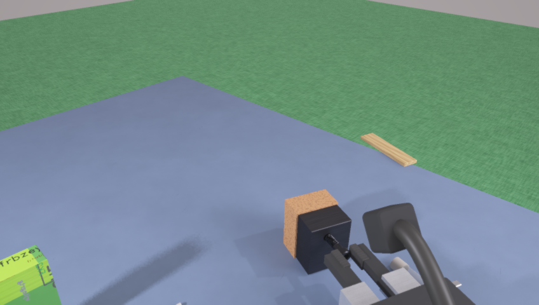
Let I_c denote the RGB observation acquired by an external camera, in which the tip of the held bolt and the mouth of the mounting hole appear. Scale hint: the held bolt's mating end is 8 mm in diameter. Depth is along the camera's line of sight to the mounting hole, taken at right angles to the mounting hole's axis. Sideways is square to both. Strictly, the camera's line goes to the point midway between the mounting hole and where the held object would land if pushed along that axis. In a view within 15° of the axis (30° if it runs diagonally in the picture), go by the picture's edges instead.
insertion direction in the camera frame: [-0.40, -0.46, 0.79]
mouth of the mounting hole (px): [327, 237]
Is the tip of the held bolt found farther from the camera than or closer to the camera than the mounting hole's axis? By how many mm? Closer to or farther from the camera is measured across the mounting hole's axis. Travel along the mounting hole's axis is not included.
farther, 0.9 mm
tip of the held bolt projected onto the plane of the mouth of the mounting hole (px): [328, 237]
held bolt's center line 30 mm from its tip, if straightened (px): [344, 257]
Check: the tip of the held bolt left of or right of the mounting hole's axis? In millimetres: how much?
right, 0.6 mm
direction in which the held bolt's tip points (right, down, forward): [-0.43, -0.44, 0.79]
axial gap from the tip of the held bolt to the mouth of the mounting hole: 0.2 mm
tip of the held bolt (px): [328, 237]
